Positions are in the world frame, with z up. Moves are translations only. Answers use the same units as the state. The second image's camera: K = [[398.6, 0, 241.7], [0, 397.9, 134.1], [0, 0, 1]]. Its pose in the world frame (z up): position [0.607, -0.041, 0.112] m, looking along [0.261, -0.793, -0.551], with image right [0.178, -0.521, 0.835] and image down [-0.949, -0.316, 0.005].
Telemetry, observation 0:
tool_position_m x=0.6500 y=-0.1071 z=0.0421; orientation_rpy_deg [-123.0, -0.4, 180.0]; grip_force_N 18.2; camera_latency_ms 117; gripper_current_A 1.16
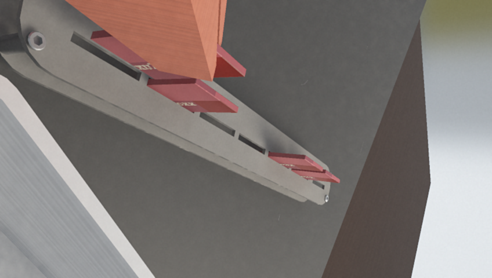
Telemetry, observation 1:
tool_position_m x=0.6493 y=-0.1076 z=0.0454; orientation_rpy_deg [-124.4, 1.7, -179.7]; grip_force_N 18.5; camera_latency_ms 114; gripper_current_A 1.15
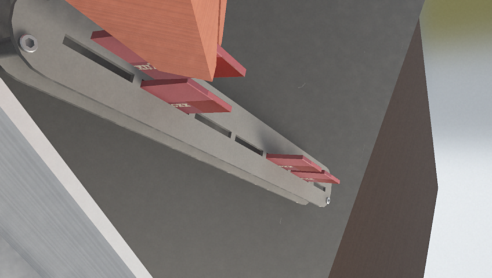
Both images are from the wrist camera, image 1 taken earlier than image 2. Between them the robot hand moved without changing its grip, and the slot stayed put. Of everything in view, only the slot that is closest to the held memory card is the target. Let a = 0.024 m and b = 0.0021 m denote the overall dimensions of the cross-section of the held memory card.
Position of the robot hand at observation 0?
x=0.6500 y=-0.1071 z=0.0421
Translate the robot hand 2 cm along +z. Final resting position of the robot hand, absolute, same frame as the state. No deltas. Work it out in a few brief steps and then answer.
Now at x=0.6493 y=-0.1076 z=0.0454
Move by x=0.0000 y=0.0000 z=0.0200
x: 0.6493 + 0.0000 = 0.6493
y: -0.1076 + 0.0000 = -0.1076
z: 0.0454 + 0.0200 = 0.0654
So: x=0.6493 y=-0.1076 z=0.0654
